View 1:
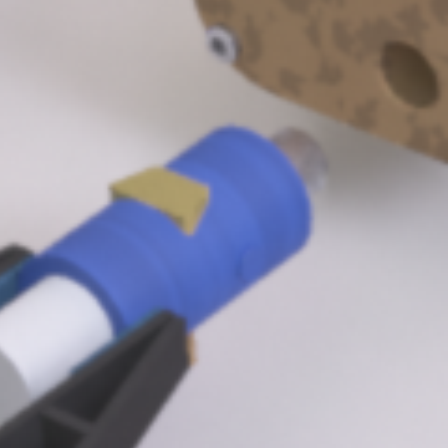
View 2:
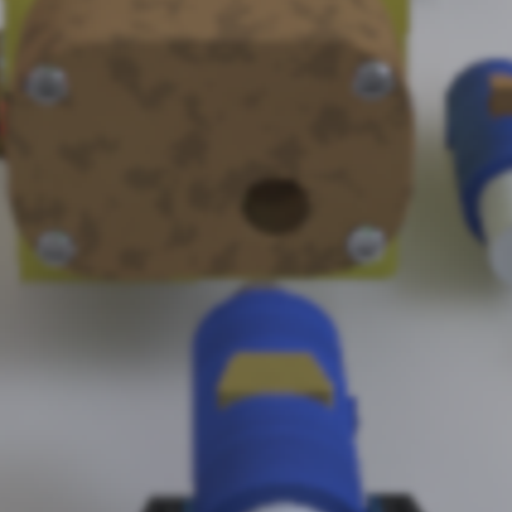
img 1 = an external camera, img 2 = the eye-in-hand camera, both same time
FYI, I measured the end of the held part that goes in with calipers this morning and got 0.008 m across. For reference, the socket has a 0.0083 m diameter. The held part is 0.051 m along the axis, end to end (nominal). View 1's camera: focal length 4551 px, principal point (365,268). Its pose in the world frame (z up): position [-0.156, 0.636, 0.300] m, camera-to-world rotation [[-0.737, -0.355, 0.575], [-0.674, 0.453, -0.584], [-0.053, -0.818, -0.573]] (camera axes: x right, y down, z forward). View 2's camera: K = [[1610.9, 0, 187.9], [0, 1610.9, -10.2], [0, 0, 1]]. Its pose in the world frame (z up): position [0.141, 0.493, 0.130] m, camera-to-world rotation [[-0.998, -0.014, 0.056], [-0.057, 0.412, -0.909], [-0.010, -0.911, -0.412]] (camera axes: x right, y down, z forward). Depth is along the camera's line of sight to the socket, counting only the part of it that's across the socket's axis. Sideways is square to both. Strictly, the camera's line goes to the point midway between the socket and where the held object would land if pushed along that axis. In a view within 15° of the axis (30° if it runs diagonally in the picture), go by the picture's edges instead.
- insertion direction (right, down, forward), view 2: [-0.01, -0.41, 0.91]
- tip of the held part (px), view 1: (301,158)
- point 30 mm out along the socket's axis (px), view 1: (234,201)
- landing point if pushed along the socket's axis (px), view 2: (255,230)
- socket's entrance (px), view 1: (406,76)
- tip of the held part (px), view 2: (262,307)
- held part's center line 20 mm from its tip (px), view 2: (271,424)
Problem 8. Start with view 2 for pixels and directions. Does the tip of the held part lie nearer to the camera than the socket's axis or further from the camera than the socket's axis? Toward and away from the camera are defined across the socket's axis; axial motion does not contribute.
further
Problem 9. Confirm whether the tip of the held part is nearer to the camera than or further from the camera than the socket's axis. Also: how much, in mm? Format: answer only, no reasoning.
3 mm further
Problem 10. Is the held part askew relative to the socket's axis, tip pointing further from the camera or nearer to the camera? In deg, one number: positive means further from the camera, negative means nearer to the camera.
0
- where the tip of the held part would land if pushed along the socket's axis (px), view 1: (390,93)
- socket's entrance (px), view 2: (276,208)
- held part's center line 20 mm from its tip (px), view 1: (184,243)
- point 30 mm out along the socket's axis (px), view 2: (292,363)
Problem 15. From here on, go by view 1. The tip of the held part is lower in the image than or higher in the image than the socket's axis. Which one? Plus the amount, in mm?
0 mm
